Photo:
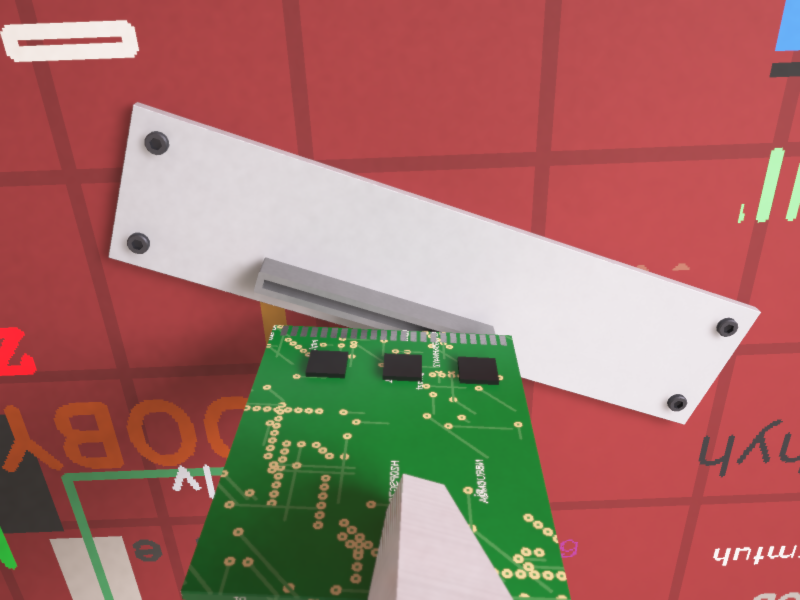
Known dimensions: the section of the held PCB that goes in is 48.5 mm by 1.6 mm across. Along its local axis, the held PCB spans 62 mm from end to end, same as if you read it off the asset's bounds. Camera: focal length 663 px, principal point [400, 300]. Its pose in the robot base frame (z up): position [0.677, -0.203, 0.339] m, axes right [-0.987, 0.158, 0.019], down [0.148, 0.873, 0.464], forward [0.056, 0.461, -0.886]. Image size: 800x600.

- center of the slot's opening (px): [379, 318]
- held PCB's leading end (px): [392, 332]
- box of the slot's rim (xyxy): [262, 279, 489, 353]
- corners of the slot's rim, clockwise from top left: [265, 279], [489, 346], [485, 353], [262, 288]
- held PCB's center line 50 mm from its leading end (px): [381, 527]
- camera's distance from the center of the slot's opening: 13.7 cm
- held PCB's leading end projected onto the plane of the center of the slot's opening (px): [392, 327]
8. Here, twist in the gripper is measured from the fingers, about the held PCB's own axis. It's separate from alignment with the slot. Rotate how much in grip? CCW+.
-17°
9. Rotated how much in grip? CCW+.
+17°
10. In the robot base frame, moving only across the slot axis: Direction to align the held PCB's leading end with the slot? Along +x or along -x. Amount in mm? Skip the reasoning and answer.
+x, 2.4 mm
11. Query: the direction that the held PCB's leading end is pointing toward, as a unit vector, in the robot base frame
[-0.05, -0.03, -1.00]
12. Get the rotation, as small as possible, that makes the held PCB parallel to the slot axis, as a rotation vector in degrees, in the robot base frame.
[2, -3, 0]
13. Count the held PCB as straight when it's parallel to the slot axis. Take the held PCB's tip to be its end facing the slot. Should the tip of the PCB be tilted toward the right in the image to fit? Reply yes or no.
no
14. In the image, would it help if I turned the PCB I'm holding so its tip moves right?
No
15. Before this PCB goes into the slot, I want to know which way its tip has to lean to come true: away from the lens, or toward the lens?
Away from the lens
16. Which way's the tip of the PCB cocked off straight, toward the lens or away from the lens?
Toward
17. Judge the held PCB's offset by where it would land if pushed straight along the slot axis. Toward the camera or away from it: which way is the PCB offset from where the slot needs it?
Away
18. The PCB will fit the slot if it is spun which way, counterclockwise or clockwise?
clockwise
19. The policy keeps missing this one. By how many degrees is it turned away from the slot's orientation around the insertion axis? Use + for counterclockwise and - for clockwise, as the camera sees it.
17°
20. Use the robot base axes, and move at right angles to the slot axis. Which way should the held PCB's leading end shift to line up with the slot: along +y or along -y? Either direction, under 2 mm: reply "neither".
-y
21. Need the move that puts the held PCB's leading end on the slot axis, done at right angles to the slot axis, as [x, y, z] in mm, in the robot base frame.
[2.4, -2.6, 0.0]
